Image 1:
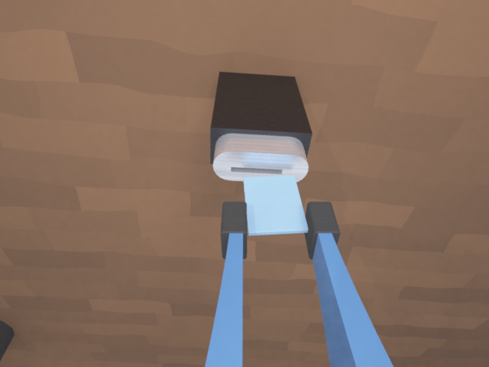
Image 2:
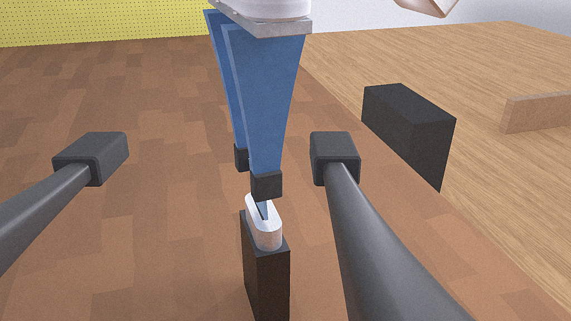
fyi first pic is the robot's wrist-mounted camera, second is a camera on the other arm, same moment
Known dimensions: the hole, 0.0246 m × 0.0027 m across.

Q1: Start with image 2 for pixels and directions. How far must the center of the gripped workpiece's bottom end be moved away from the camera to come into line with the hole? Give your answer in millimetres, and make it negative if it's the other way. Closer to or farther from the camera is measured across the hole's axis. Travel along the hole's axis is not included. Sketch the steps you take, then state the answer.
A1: Image 2: leading end at (260, 208), hole at (259, 208)
Image 1: leading end at (268, 177), hole at (256, 170)
Let g be the gap along the axis, d the offset away from image 2's camera, and s the offset to the right in image 2
s ≈ 0.7 mm
In image 2 it looks 0.1 mm out along the axis: 0.8 g + 0.6 d = 0.1
In image 1 it looks 5.5 mm across the axis (right is positive): -0.94 d + 0.35 s = 5.5
Solving: g = 4.3 mm, d = -5.6 mm
Answer: 5.6
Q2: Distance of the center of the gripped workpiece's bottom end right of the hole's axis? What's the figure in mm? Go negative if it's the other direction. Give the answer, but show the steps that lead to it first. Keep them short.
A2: Leading end at (260, 208), hole at (259, 208)
Gap along the axis ≈ 4.3 mm
Pushed straight in, it lands at (260, 213)
Its miss has a component of 1.2 px right
Scale that way ≈ 1.54 px/mm
Offset = 1.2 / 1.54 = 0.8 mm
Answer: 0.8
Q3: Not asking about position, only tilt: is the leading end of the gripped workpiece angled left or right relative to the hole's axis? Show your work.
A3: Leading end at (260, 208)
10 mm back along its center line: (259, 196)
If it were straight, that would be at (260, 195)
The difference has a component of 0.9 px left
At about 1.6 px/mm, that's 0.9 / 1.6 = 0.6 mm
Its back end leans asin(0.6 / 10) = 3° that way, so its leading end points right
Answer: Right
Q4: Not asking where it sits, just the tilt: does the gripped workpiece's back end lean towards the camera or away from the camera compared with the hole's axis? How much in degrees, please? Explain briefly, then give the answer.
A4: Leading end at (260, 208)
10 mm back along its center line: (259, 196)
If it were straight, that would be at (260, 195)
The difference has a component of 0.8 px towards the camera
At about 0.92 px/mm, that's 0.8 / 0.92 = 0.9 mm
Its back end leans asin(0.9 / 10) = 5° that way, so its leading end points away from the camera
Answer: Towards, 5 degrees
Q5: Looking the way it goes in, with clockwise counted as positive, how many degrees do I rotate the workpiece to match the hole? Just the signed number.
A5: +4
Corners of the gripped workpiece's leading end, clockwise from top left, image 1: (243, 177), (294, 175), (293, 178), (243, 180)
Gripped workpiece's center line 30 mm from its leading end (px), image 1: (277, 228)
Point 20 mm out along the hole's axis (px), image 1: (258, 198)
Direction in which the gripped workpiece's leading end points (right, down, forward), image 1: [-0.07, -0.70, 0.71]
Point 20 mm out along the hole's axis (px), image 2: (258, 183)
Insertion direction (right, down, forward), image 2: [0.00, 0.87, 0.50]
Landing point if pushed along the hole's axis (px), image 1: (268, 172)
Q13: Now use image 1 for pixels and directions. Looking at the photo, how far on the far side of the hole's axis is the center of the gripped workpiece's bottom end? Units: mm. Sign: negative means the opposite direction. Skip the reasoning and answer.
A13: 1.4
